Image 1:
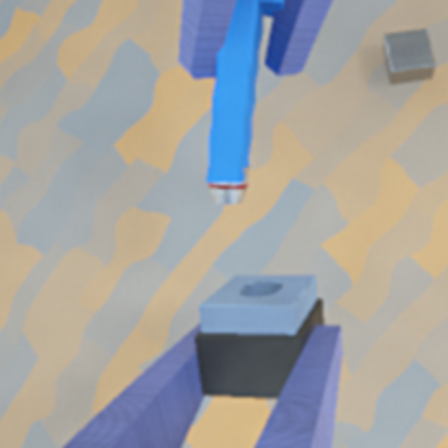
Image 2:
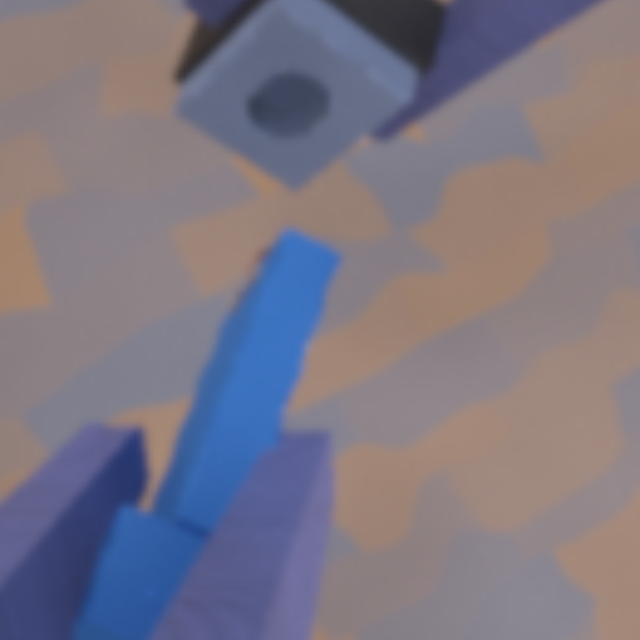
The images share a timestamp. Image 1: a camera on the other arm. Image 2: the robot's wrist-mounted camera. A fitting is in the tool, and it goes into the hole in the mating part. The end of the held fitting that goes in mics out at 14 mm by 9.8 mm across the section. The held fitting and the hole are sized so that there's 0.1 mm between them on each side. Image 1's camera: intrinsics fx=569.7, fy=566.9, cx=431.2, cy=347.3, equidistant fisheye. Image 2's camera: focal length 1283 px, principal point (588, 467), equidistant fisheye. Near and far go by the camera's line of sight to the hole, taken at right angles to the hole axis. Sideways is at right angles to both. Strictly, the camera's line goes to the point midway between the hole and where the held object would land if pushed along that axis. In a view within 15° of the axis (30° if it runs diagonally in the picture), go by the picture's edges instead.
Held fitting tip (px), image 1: (228, 201)
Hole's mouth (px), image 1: (260, 288)
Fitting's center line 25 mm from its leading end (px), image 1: (234, 103)
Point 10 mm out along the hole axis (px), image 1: (258, 250)
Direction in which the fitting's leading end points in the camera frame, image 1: [-0.12, 0.93, 0.36]
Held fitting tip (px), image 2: (290, 262)
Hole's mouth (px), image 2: (287, 107)
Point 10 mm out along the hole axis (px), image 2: (273, 155)
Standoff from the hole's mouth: 22.3 mm
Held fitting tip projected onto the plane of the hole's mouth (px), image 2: (319, 151)
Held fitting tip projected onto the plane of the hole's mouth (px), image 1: (233, 284)
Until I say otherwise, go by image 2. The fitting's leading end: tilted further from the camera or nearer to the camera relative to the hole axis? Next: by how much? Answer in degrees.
1° further
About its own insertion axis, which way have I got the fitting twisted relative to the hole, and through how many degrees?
Counterclockwise, through 13 degrees.
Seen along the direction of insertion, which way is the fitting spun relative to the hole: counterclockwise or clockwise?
It's spun counterclockwise.
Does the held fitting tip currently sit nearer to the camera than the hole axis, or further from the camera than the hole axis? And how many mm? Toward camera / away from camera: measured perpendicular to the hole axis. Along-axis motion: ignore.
6.9 mm further
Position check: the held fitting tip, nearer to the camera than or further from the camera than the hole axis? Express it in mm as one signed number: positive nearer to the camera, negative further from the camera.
-6.9
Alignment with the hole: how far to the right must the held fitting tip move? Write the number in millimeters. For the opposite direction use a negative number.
-6.4
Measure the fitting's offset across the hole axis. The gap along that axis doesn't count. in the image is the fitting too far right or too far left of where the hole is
too far right
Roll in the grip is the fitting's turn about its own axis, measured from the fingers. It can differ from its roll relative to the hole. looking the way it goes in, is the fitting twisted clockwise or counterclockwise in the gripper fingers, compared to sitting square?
clockwise
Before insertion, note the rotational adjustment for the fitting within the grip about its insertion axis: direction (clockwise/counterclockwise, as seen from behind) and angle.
Counterclockwise, 32°
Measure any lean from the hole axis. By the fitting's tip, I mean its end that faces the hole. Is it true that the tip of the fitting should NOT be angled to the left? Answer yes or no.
no
